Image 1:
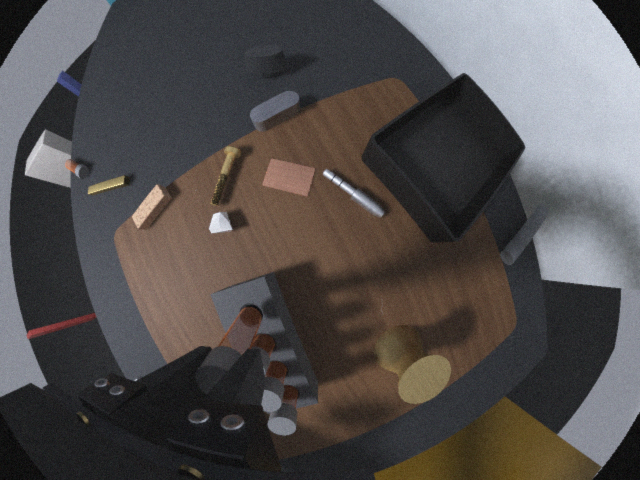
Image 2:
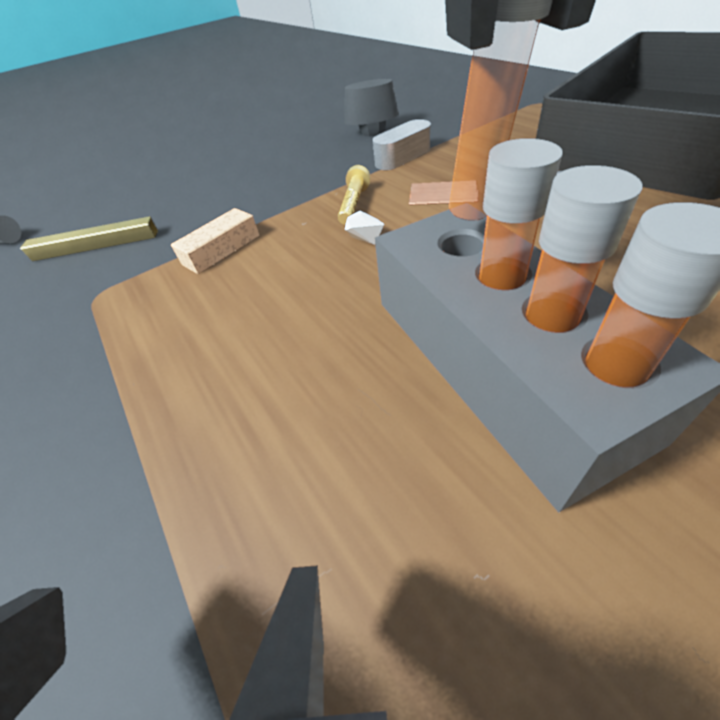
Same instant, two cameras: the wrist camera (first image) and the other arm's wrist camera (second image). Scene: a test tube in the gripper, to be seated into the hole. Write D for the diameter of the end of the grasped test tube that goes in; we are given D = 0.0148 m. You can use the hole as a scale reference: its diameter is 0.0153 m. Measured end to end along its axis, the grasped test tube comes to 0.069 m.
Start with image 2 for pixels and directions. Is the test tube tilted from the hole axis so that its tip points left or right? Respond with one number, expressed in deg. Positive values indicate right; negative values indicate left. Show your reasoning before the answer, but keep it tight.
Tip at (469,209)
50 mm back along its center line: (506,29)
If it were straight, that would be at (486,27)
The difference has a component of 20.6 px right
At about 4.16 px/mm, that's 20.6 / 4.16 = 5.0 mm
Its tail end leans asin(5.0 / 50) = 6° that way, so its tip points left
Final answer: -6
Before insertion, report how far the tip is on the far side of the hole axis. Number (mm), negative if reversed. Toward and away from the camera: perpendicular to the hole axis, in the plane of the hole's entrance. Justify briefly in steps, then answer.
Image 2: tip at (469,209), hole at (462,242)
Image 1: tip at (250,316), hole at (251,315)
Let g be the gap along the axis, d the offset away from image 2's camera, and s the offset to the right in image 2
s ≈ 1.6 mm
In image 2 it looks 11.0 mm out along the axis: 0.84 g + 0.54 d = 11.0
In image 1 it looks 1.2 mm out along the axis: 0.4 g - 0.83 d - 0.38 s = 1.2
Solving: g = 11.1 mm, d = 3.2 mm
Final answer: 3.2
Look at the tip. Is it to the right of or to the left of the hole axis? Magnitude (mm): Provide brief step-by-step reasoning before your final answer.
Tip at (469,209), hole at (462,242)
Gap along the axis ≈ 11.1 mm
Pushed straight in, it lands at (467,237)
Its miss has a component of 4.5 px right
Scale that way ≈ 2.77 px/mm
Offset = 4.5 / 2.77 = 1.6 mm
Final answer: right, 1.6 mm
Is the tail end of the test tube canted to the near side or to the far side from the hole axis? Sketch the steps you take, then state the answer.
If it were straight, the test tube would be seen about 62° from end-on
It's seen about 58° from end-on
Its tail end leans 62 - 58 = 4° to the near side, so its tip points to the far side
Final answer: near side
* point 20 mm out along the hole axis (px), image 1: (243,324)
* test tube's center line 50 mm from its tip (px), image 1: (229,359)
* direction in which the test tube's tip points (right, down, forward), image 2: [0.04, 0.59, 0.81]
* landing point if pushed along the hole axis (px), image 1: (255,312)
